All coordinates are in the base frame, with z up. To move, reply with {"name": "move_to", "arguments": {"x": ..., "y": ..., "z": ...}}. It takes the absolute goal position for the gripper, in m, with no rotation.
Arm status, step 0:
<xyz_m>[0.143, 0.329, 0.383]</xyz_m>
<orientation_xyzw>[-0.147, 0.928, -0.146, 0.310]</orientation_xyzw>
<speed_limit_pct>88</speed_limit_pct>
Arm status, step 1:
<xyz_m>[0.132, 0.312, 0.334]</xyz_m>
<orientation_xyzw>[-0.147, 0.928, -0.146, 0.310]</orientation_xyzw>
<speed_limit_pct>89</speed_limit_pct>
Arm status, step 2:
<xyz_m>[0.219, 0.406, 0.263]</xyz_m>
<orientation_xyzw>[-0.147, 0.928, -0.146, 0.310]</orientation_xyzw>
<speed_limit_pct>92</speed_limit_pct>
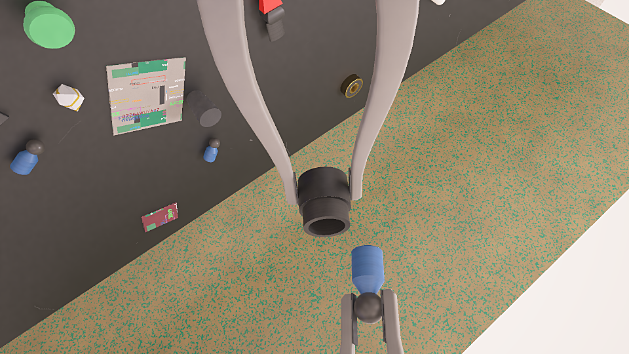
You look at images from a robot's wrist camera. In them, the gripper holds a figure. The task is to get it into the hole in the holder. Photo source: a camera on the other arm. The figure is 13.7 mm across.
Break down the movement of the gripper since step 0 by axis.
[0.076, 0.077, -0.120]

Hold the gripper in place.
{"name": "move_to", "arguments": {"x": 0.219, "y": 0.406, "z": 0.263}}
